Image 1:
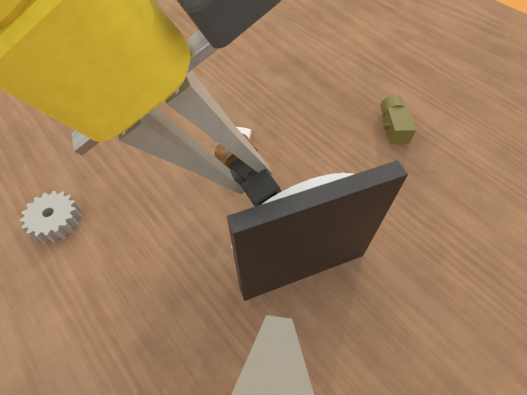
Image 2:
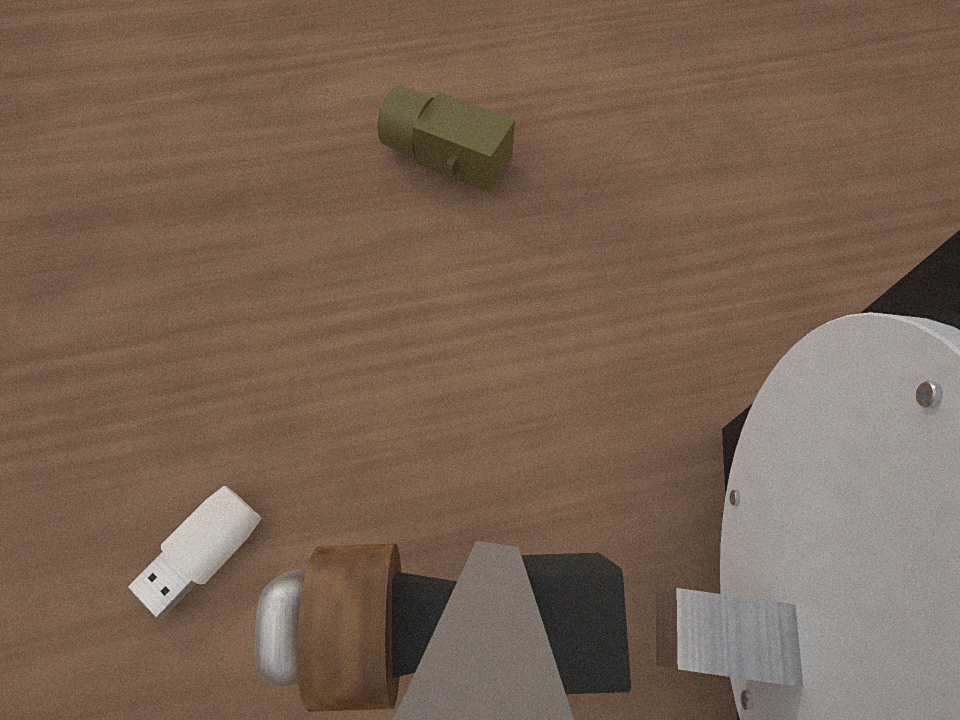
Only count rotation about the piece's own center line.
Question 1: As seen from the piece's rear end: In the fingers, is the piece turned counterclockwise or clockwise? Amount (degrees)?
Counterclockwise, 14.1°
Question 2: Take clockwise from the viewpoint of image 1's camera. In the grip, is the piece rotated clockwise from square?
Yes
